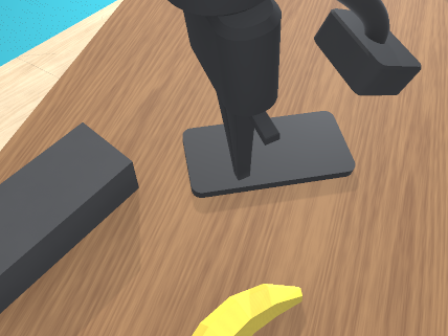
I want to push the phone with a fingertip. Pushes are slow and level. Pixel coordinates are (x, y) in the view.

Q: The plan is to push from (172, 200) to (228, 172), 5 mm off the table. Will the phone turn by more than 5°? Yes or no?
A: No
